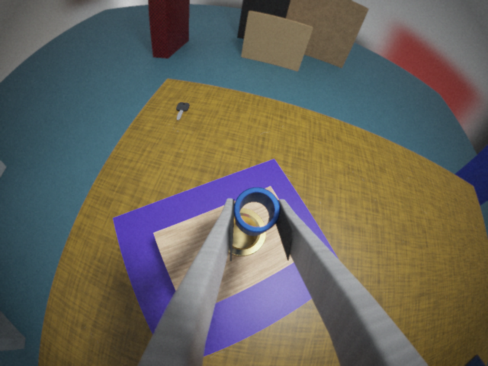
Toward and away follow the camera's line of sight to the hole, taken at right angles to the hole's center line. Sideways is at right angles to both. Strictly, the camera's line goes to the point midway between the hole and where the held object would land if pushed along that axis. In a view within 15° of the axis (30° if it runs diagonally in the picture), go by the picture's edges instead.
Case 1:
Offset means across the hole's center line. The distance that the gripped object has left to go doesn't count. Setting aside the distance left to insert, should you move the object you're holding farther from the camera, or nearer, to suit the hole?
Nearer
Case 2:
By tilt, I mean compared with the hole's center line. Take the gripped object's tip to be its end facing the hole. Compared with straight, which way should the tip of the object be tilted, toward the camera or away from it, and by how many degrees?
Toward the camera, 13°
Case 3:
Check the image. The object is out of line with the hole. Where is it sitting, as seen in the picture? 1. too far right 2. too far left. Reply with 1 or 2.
1
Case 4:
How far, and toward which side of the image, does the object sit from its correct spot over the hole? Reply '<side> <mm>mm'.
right 3.5mm
